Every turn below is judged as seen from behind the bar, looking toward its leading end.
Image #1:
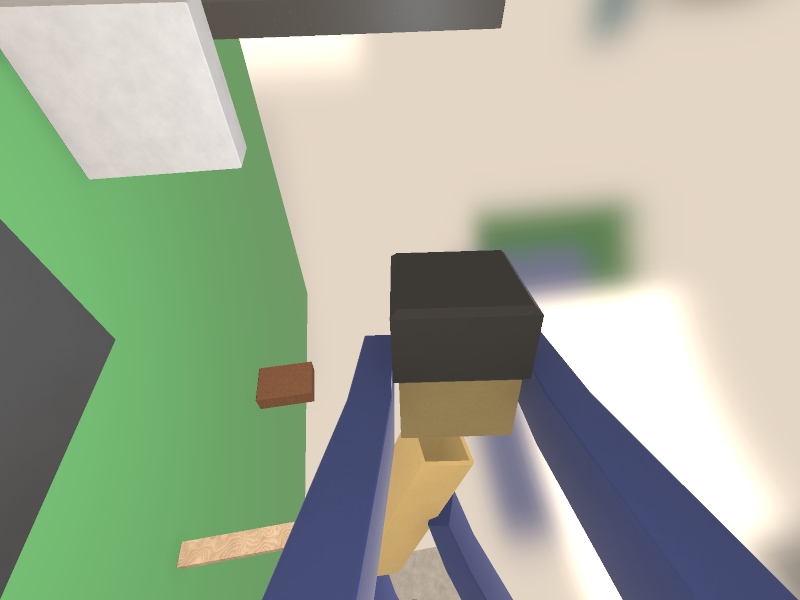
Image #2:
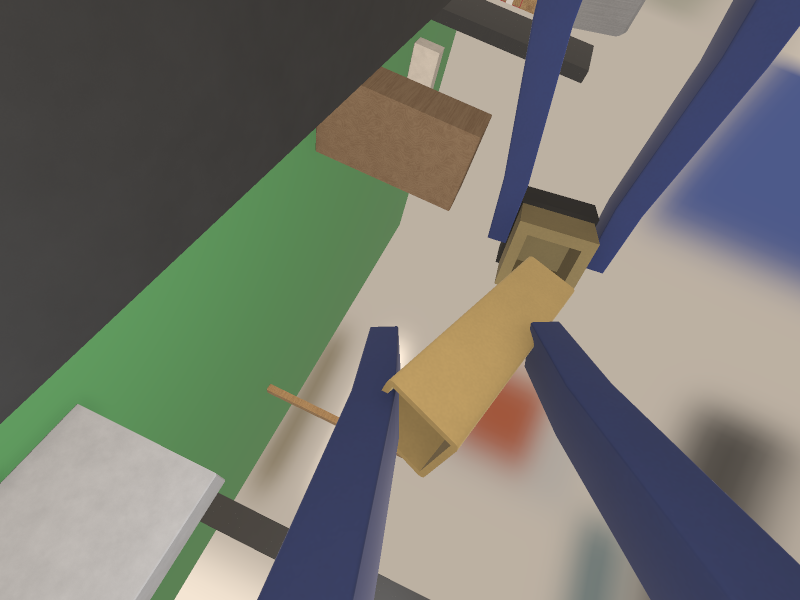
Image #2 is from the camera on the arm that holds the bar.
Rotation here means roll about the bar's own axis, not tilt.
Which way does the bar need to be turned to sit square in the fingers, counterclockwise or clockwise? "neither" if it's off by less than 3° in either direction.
Counterclockwise
